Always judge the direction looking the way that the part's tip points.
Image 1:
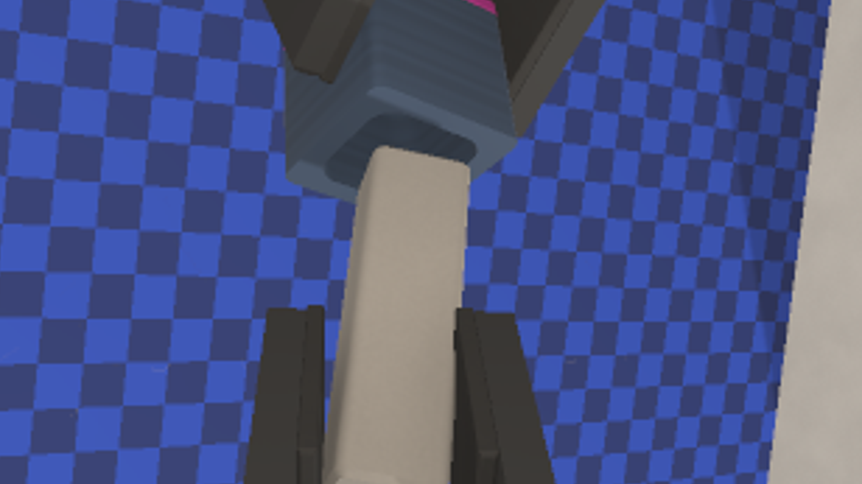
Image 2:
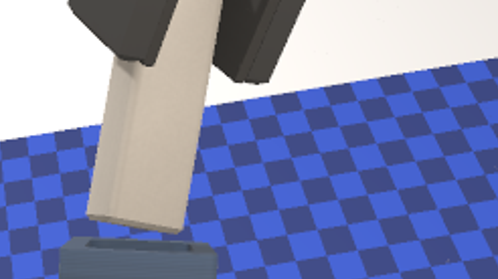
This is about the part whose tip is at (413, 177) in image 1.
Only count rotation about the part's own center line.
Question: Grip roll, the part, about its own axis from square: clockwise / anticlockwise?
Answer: Clockwise
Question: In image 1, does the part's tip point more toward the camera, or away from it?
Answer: Away
